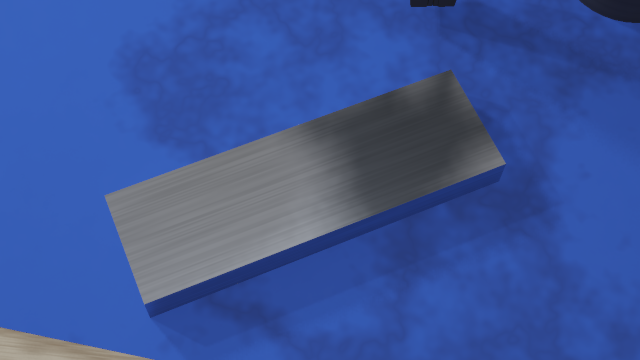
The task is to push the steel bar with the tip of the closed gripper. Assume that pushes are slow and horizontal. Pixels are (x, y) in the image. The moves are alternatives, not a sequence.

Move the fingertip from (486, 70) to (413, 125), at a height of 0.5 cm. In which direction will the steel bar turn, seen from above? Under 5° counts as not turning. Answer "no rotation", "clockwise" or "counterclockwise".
no rotation

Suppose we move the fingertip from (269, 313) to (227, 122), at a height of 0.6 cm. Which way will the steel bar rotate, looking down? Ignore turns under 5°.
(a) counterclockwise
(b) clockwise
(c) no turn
b

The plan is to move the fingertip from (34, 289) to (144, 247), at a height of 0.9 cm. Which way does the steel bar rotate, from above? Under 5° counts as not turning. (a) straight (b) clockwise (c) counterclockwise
a

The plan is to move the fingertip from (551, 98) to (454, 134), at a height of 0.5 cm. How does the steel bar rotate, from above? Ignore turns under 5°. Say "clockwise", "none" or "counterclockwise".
none

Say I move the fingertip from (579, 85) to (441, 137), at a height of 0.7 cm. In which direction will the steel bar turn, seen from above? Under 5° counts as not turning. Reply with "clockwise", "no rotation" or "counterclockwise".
no rotation
